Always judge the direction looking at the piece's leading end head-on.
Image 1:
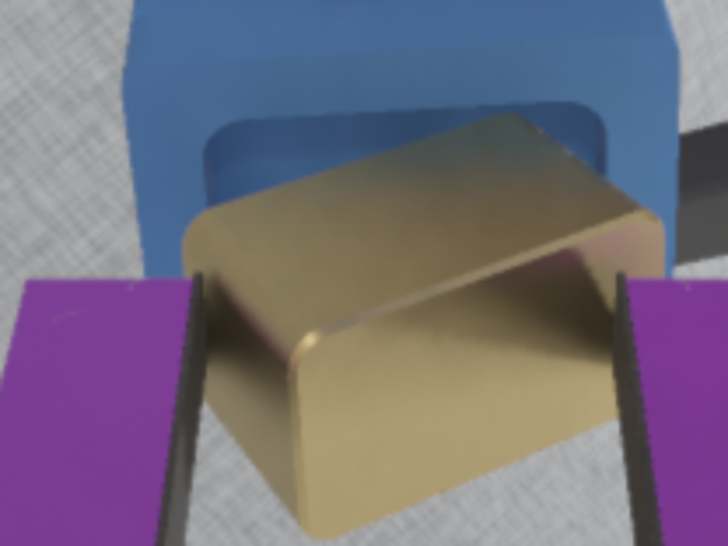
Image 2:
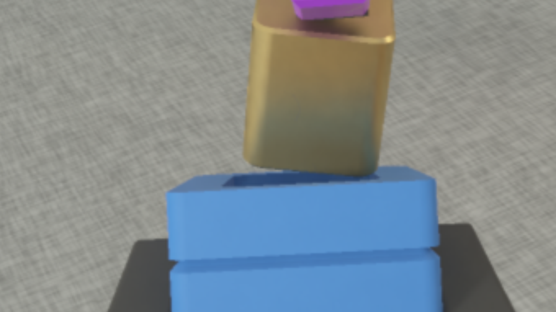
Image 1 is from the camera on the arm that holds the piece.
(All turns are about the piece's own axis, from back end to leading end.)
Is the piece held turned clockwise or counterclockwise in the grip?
clockwise
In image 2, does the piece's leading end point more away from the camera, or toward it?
away
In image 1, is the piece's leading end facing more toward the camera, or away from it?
away
